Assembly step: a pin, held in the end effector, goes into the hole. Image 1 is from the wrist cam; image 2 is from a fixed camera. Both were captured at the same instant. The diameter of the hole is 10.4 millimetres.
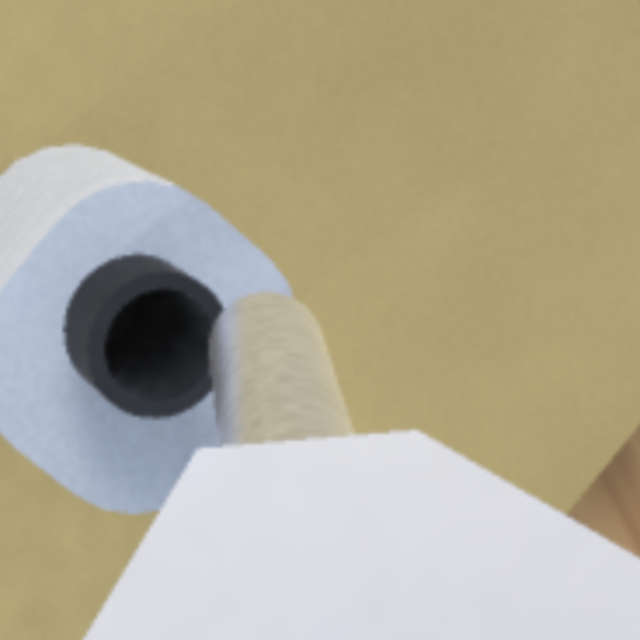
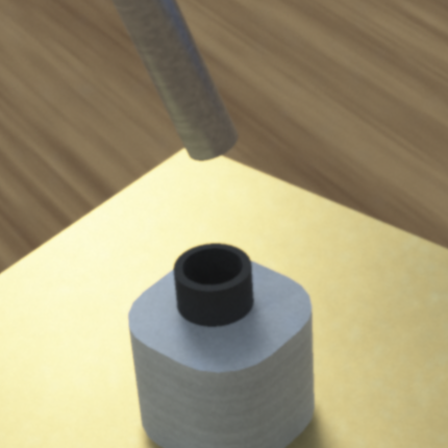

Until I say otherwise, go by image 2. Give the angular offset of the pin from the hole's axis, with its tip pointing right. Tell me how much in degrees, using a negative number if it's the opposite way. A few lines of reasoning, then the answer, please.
Tip at [212, 143]
20 mm back along its center line: [165, 44]
If it were straight, that would be at [204, 35]
The difference has a component of 39.9 px left
At about 6.4 px/mm, that's 39.9 / 6.4 = 6.2 mm
Its rear end leans asin(6.2 / 20) = 18° that way, so its tip points right
Answer: 18
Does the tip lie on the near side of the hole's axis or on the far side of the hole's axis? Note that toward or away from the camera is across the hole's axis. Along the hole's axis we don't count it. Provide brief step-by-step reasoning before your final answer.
Image 2: tip at [212, 143], hole at [212, 266]
Image 1: tip at [265, 347], hole at [160, 345]
Let g be the gap along the axis, d the offset away from image 2's camera, and s the offset to the right in image 2
s ≈ 1.7 mm
In image 2 it looks 20.2 mm out along the axis: 0.79 g + 0.61 d = 20.2
In image 1 it looks 6.8 mm out along the axis: 0.39 g - 0.59 d + 0.7 s = 6.8
Solving: g = 21.8 mm, d = 4.9 mm
Answer: far side
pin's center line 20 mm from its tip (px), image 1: [282, 424]
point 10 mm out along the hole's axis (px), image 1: [197, 373]
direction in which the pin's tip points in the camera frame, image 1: [0.05, -0.26, 0.96]
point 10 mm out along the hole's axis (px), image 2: [208, 219]
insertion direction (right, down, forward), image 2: [0.05, 0.78, 0.63]
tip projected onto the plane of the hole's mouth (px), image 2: [220, 248]
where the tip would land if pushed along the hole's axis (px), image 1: [177, 290]
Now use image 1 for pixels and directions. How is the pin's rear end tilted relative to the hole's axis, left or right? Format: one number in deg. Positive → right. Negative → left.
-18
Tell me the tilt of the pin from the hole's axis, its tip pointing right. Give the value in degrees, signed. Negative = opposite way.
18
